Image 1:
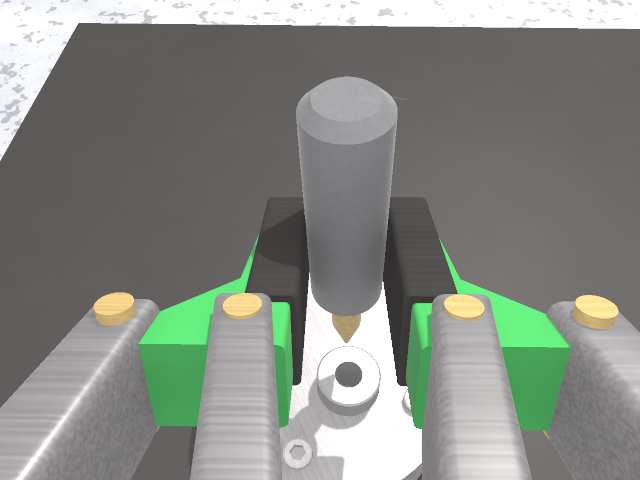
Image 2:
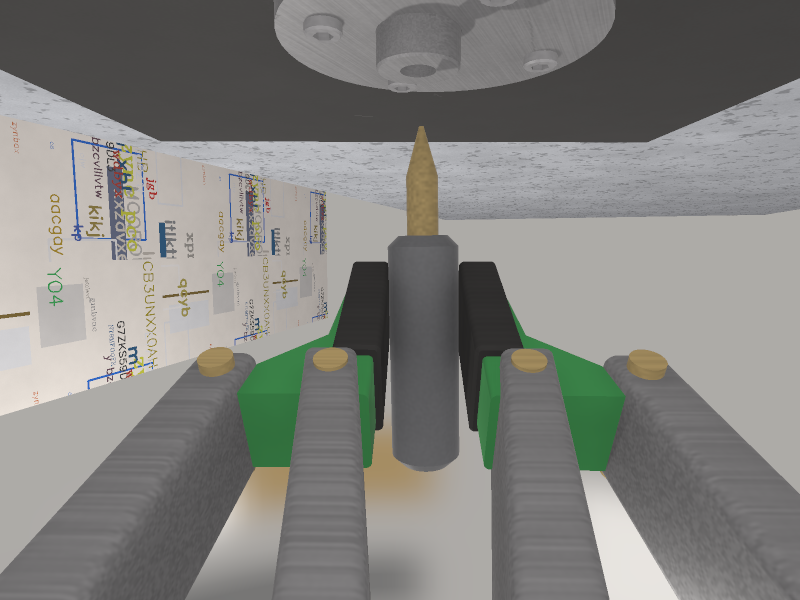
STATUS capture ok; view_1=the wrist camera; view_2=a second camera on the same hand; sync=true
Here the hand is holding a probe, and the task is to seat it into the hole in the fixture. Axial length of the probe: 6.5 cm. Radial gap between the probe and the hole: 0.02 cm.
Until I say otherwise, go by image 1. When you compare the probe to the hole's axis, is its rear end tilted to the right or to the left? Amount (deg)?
left, 1.2 degrees
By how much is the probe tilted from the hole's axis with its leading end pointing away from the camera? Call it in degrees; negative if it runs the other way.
-1.3
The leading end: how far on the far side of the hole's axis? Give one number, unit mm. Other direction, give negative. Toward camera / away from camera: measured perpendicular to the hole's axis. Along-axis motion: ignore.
+3.9
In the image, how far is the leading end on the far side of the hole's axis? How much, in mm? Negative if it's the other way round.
+3.9
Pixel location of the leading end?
(346, 341)
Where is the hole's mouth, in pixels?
(348, 374)
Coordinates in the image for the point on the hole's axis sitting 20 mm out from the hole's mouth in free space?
(351, 332)
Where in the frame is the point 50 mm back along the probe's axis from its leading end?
(346, 179)
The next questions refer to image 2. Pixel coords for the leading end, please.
(421, 126)
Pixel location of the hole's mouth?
(418, 71)
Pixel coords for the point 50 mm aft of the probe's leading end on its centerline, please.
(424, 390)
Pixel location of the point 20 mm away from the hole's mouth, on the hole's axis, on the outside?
(417, 188)
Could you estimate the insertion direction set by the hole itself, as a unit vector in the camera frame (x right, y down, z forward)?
[0.00, -0.99, -0.11]
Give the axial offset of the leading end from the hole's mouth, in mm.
8.4 mm
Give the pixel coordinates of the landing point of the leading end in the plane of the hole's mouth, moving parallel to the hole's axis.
(421, 78)
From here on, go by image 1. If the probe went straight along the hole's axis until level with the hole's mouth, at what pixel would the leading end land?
(345, 358)
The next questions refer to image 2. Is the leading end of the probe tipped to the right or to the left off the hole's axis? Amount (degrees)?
left, 1.1 degrees
